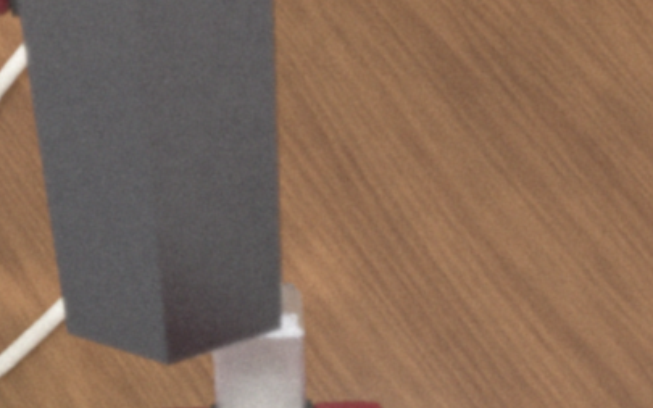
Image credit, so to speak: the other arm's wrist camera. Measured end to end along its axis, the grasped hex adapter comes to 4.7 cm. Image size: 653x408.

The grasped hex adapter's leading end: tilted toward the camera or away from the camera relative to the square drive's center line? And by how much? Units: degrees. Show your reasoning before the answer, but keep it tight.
If it were straight, the grasped hex adapter would be seen about 60° from end-on
It's seen about 60° from end-on
Its tail end leans 60 - 60 = 0°
Answer: 0 deg
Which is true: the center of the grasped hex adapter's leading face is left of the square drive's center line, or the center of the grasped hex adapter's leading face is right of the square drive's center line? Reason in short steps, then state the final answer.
Leading end at (179, 302), square drive at (256, 300)
Gap along the axis ≈ 3.1 mm
Pushed straight on, it lands at (181, 329)
Its miss has a component of 76.8 px left
Scale that way ≈ 9.86 px/mm
Offset = 76.8 / 9.86 = 7.8 mm
Answer: left
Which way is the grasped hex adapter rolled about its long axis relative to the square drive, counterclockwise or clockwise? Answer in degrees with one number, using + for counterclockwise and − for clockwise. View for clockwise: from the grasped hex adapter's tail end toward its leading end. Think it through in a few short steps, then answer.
Across its leading end, its midline runs from (77, 305) to (282, 300)
Matched to the square drive, that would run from (76, 307) to (282, 298)
So it's rolled about 3° clockwise
Answer: -3
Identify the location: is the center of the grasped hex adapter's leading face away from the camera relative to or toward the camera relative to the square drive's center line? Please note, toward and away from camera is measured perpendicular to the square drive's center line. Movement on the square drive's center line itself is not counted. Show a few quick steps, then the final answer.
Leading end at (179, 302), square drive at (256, 300)
Gap along the axis ≈ 3.1 mm
Pushed straight on, it lands at (181, 329)
Its miss has a component of 23.9 px toward the camera
Scale that way ≈ 4.99 px/mm
Offset = 23.9 / 4.99 = 4.8 mm
Answer: toward
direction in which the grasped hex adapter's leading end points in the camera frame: [0.05, 0.84, 0.54]
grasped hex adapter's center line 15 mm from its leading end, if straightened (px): (166, 159)
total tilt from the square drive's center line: 0 deg
